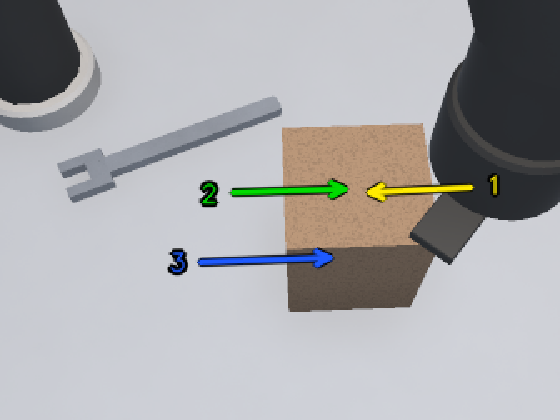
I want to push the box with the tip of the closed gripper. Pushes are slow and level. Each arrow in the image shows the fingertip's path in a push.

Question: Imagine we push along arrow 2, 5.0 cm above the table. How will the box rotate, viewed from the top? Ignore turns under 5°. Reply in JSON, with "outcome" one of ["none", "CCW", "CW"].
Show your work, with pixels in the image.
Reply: The push goes from [233, 192] to [344, 189].
In the image, it goes mostly right.
The center of mass is at [351, 224].
The push's line passes above the center of mass.
Pushing right, above the center of mass, turns it clockwise.
Answer: {"outcome": "CW"}
